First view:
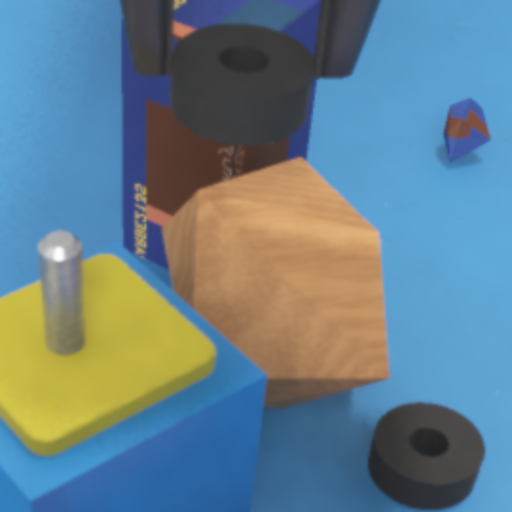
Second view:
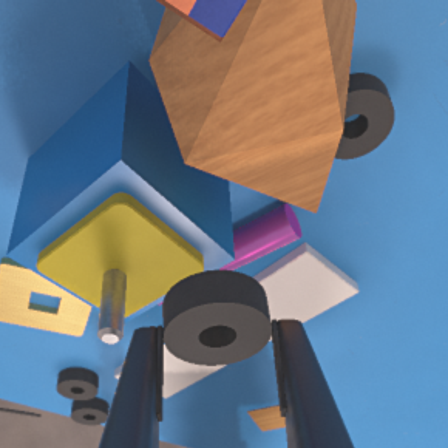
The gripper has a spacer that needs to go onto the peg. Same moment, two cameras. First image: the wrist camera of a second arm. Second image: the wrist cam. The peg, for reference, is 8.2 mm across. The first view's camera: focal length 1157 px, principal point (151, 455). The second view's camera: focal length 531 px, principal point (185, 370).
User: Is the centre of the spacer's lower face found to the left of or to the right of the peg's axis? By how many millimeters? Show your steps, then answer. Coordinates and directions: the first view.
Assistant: Leading end at (238, 106), peg at (59, 239)
Gap along the axis ≈ 10.8 mm
Pushed straight on, it lands at (234, 154)
Its miss has a component of 173.4 px right
Scale that way ≈ 5.19 px/mm
Offset = 173.4 / 5.19 = 33.4 mm
=> Right, 33.4 mm
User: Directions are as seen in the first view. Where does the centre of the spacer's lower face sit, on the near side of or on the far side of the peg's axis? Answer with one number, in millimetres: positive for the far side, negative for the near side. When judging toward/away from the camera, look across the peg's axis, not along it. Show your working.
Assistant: The first view: leading end at (238, 106), peg at (59, 239)
The second view: leading end at (214, 304), peg at (110, 338)
Let g be the gap along the axis, d the offset away from the first view's camera, and s the offset to the right in the first view
s ≈ 33.4 mm
In the first view it looks 23.7 mm out along the axis: 0.79 g + 0.61 d - 0.06 s = 23.7
In the second view it looks -11.0 mm out along the axis: 0.82 g - 0.55 d - 0.14 s = -11.0
Solving: g = 11.0 mm, d = 27.9 mm
=> 27.9
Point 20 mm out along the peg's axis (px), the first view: (54, 146)
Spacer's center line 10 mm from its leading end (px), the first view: (244, 59)
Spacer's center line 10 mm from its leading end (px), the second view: (217, 336)
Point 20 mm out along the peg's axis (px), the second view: (105, 394)
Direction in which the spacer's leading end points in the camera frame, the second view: [-0.05, -0.85, 0.52]
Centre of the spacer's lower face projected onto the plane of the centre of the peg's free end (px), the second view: (213, 272)
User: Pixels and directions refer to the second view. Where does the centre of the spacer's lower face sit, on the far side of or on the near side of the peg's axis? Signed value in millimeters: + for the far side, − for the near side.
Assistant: -32.4
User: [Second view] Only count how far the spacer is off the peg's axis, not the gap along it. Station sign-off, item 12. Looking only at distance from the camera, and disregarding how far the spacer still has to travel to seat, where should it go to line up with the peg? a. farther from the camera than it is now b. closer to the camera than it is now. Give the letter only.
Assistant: a
